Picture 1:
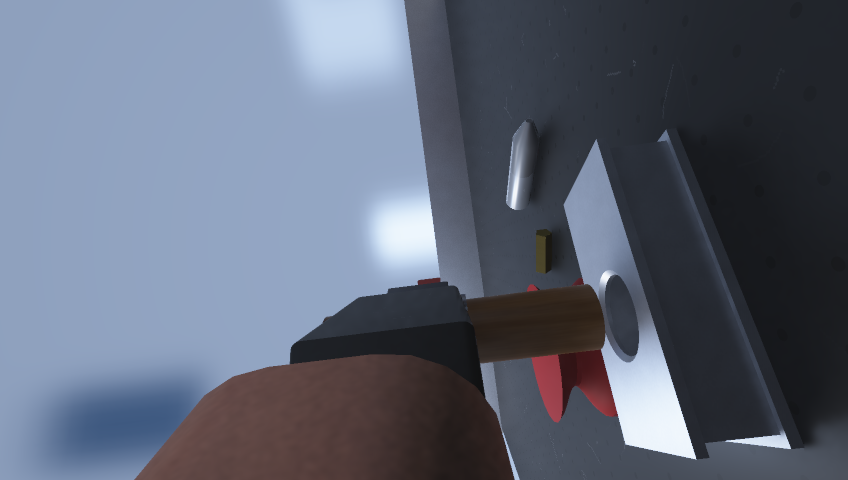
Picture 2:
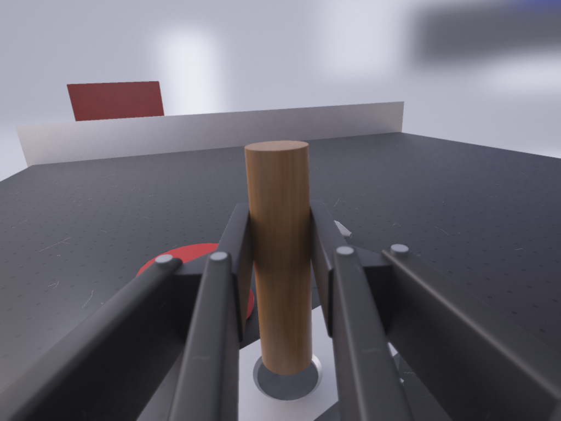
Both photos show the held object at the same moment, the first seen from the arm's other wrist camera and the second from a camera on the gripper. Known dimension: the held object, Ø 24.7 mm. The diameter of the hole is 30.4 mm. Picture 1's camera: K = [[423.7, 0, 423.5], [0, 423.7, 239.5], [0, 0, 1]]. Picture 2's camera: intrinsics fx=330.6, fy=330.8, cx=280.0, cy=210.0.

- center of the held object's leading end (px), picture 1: (592, 316)
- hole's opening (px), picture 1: (616, 315)
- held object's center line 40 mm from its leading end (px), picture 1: (487, 329)
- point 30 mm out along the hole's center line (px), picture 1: (537, 325)
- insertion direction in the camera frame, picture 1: [0.99, -0.13, -0.04]
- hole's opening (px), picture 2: (287, 370)
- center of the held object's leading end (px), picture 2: (287, 354)
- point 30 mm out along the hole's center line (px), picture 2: (285, 320)
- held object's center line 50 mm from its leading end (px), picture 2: (282, 264)
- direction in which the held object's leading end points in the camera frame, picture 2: [0.05, 0.94, 0.34]
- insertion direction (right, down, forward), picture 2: [0.04, 0.94, 0.34]
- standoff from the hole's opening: 8.7 mm
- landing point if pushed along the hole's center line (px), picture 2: (287, 368)
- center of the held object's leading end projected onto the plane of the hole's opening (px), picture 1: (615, 313)

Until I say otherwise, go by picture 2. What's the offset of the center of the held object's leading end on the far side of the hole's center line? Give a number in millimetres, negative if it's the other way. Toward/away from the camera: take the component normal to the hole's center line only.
1.4

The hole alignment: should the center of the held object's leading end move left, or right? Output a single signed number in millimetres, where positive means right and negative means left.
-0.1

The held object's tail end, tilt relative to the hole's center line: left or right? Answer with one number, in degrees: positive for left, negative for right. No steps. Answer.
0

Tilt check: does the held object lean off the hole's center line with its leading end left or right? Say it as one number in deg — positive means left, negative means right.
0

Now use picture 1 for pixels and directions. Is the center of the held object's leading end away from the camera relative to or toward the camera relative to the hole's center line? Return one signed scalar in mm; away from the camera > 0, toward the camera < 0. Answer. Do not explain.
1.2

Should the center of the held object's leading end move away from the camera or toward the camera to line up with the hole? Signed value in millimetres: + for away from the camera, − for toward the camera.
-1.2

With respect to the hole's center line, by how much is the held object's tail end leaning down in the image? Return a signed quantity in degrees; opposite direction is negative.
0

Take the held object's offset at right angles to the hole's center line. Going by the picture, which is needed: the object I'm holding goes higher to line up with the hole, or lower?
lower

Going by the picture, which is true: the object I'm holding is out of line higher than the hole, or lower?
higher
